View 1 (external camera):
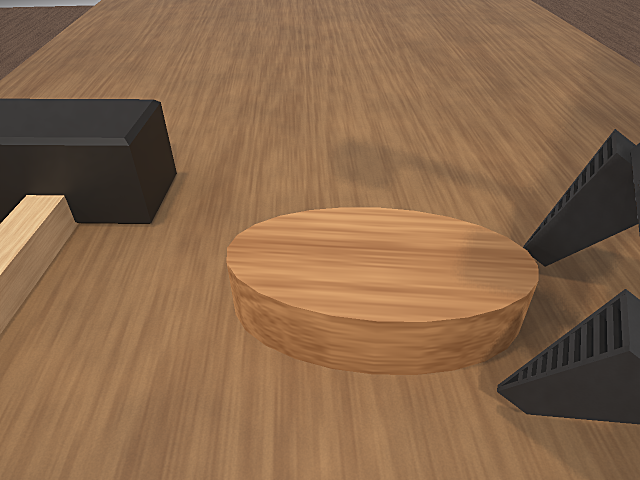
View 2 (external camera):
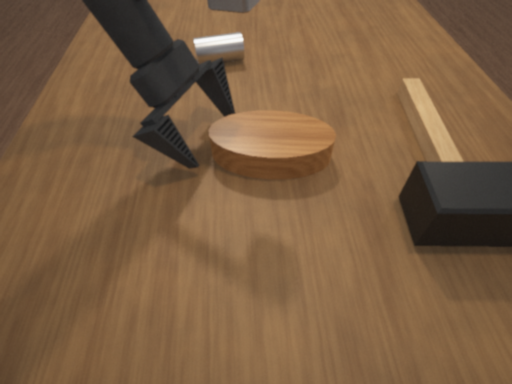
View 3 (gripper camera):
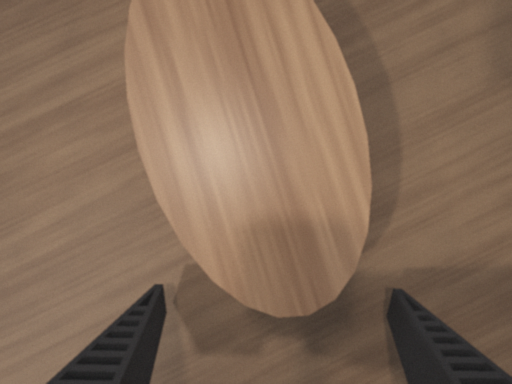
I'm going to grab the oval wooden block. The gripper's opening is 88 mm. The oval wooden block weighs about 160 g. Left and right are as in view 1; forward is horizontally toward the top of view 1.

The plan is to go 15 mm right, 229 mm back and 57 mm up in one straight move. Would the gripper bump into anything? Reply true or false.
false
